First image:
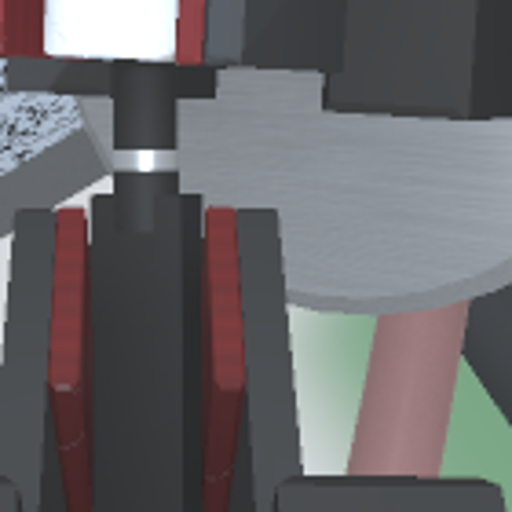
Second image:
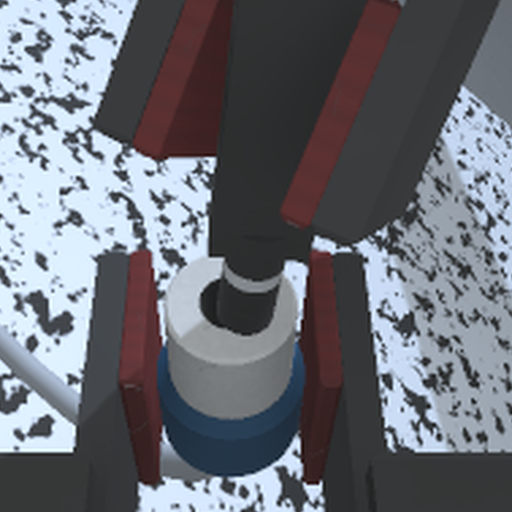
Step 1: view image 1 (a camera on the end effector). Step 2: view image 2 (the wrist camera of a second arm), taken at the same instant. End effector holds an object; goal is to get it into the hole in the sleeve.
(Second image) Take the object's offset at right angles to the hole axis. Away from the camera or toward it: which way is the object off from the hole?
toward
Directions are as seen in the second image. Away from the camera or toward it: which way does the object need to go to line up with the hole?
away
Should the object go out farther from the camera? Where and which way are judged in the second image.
Yes
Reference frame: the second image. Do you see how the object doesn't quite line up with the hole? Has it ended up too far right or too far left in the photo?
It's ended up too far right.
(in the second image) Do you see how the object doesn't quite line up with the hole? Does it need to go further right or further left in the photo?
It needs to go further left.
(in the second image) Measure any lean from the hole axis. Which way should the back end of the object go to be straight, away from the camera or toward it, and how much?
Toward the camera, 2.9 degrees.
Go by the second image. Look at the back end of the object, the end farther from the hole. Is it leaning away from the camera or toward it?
Away
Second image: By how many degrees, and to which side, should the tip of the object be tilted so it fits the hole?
5.5° to the right
